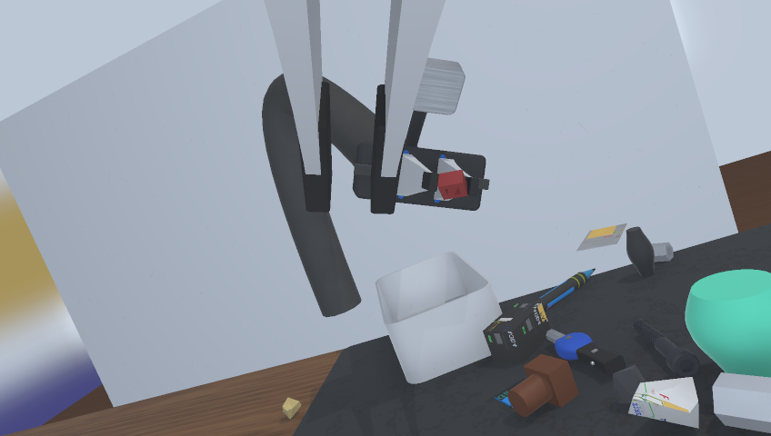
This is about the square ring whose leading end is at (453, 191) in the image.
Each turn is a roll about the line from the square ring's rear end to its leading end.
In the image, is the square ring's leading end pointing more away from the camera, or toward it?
Toward

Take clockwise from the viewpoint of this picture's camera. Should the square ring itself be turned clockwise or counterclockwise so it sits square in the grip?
Clockwise
